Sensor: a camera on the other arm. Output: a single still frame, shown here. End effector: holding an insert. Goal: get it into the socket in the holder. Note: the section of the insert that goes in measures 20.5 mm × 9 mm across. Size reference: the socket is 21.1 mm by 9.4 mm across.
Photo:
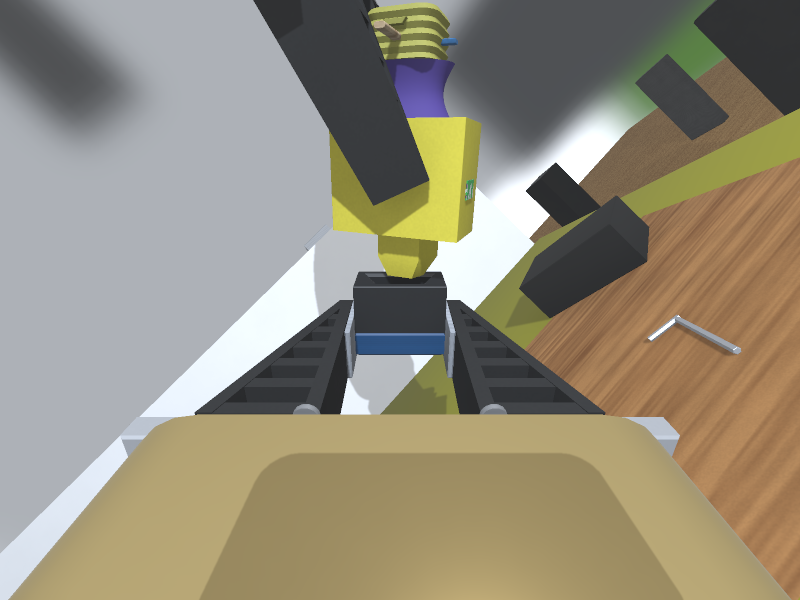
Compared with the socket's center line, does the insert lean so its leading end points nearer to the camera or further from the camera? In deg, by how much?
0°
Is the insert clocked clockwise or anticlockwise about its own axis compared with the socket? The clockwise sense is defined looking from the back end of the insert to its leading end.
Clockwise
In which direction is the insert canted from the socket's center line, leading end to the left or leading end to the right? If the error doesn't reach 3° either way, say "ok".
ok
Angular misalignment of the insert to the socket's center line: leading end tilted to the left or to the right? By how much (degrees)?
Left, 1°
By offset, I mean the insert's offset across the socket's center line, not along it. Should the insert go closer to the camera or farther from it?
Closer
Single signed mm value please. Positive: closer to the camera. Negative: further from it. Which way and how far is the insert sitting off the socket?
-2.6
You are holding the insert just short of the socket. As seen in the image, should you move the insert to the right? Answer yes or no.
No
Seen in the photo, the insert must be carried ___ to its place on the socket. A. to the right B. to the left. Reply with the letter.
B
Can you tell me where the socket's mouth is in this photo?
(400, 278)
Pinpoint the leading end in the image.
(402, 274)
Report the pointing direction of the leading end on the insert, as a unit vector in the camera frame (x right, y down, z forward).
[-0.02, 0.93, 0.36]
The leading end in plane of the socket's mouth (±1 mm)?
Yes
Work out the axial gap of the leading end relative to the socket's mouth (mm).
0.5 mm
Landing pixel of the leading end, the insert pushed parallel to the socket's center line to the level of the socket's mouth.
(402, 276)
